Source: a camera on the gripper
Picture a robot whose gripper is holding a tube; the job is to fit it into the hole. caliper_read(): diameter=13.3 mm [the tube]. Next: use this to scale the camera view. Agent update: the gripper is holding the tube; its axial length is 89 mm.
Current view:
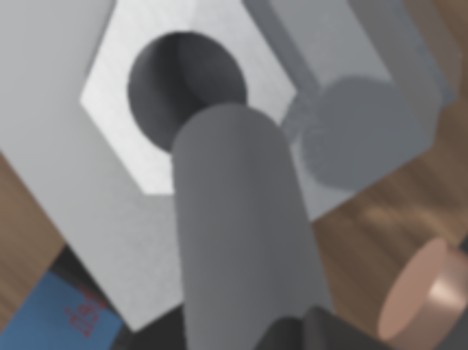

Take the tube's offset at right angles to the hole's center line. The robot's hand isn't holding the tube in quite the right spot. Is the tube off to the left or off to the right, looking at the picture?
It's off to the right.
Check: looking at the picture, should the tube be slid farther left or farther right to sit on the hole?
Farther left
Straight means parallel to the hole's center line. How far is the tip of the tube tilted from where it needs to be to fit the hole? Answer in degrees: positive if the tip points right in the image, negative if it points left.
-15°
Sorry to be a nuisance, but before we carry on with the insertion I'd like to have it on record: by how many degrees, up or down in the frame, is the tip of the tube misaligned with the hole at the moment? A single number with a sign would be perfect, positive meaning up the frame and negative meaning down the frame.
+11°
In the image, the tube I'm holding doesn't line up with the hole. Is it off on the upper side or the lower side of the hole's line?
lower
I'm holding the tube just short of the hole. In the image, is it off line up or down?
down
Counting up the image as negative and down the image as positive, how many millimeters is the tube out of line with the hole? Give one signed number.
+4.5 mm
